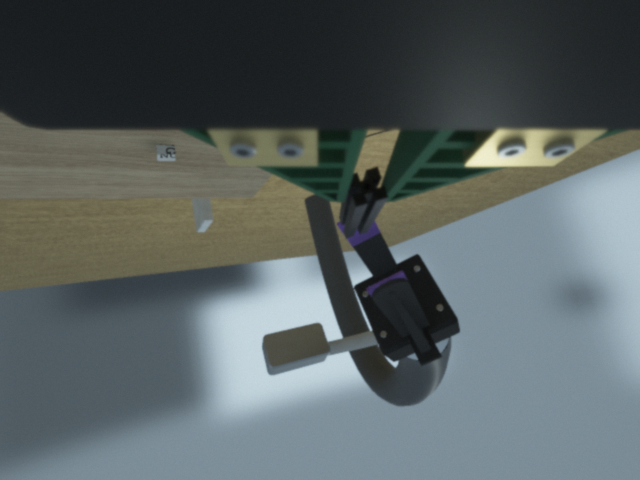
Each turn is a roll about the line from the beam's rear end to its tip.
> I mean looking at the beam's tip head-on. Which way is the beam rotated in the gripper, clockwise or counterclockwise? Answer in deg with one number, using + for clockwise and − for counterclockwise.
17
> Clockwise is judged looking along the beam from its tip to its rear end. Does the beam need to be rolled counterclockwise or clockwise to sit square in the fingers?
counterclockwise
